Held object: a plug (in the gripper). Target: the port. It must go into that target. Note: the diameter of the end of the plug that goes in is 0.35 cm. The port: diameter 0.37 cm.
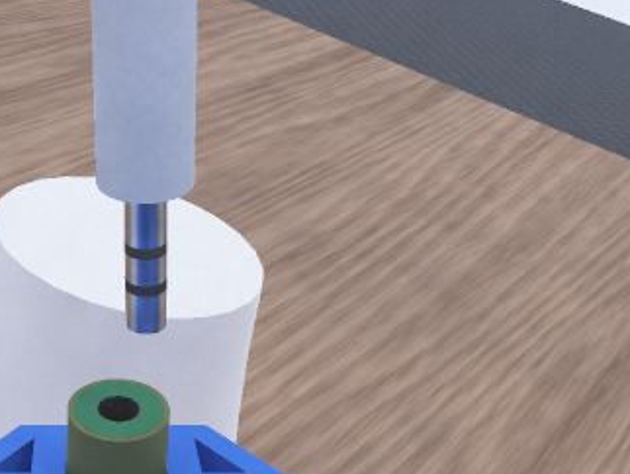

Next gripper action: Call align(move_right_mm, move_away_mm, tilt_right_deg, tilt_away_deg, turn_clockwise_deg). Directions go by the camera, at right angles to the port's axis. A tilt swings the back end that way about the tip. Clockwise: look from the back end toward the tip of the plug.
align(-2.1, -0.8, 2, 0, 0)
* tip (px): (146,328)
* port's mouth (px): (118,409)
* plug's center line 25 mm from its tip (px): (144,51)
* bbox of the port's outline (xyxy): [97, 396, 139, 422]
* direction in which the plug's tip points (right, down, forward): [0.03, 0.88, 0.48]
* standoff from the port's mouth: 8.1 mm
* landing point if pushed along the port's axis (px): (142,404)
